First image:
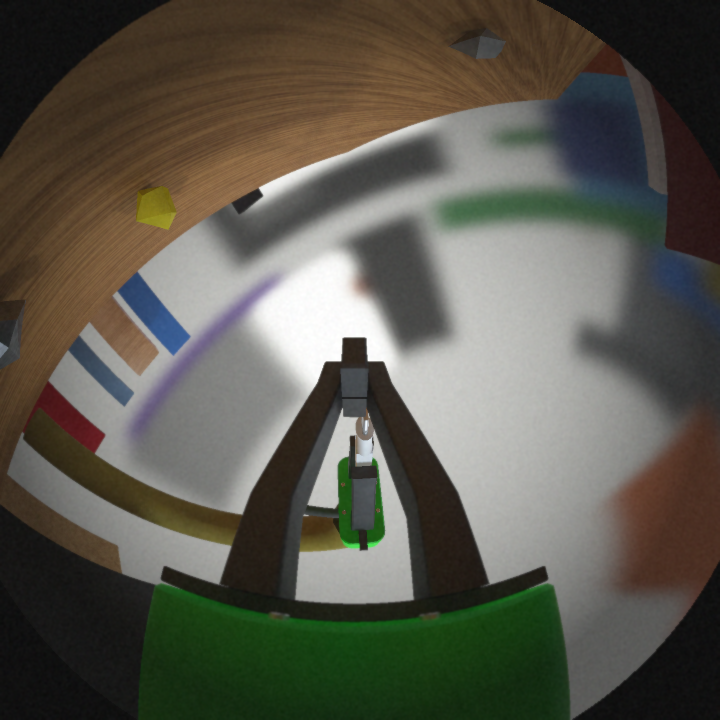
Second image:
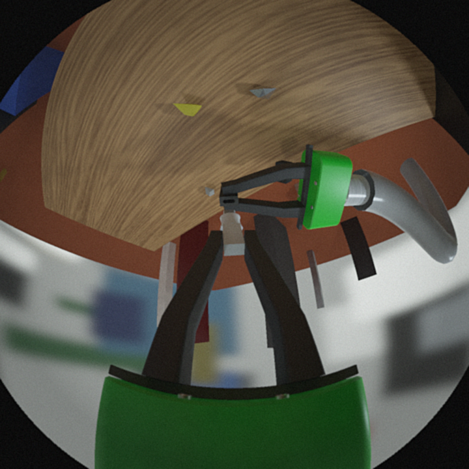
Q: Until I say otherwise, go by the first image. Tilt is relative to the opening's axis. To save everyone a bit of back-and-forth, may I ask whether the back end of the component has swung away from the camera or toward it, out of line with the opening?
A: Toward
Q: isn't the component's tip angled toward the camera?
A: no
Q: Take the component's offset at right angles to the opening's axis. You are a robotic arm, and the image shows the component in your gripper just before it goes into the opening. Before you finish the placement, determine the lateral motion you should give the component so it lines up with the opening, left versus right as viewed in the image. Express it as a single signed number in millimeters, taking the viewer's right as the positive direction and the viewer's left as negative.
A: -6.5 mm
